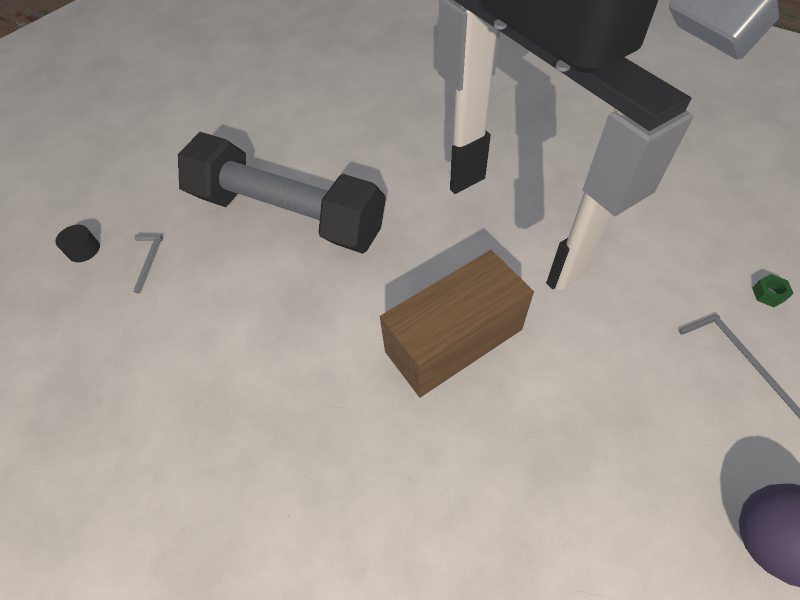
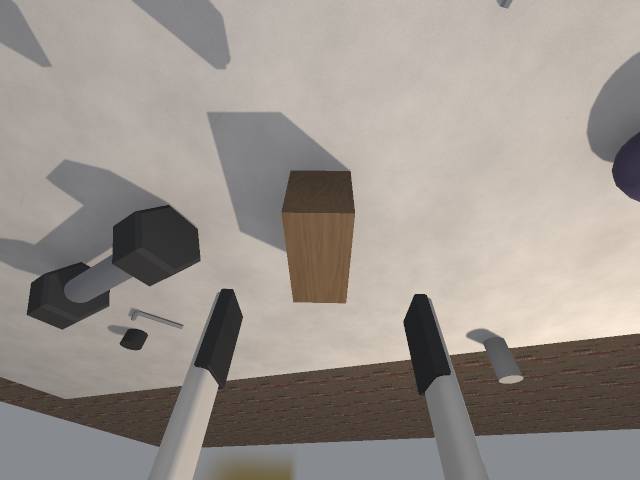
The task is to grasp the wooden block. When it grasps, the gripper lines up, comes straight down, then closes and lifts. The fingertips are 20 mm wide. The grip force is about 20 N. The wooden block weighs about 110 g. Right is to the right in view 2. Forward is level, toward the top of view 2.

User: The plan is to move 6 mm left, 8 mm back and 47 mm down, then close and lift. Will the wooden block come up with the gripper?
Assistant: No

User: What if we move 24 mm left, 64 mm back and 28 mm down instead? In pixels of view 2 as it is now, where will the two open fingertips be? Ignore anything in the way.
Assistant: [233, 321] and [343, 324]

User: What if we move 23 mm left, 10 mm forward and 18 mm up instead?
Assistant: [162, 327] and [363, 333]
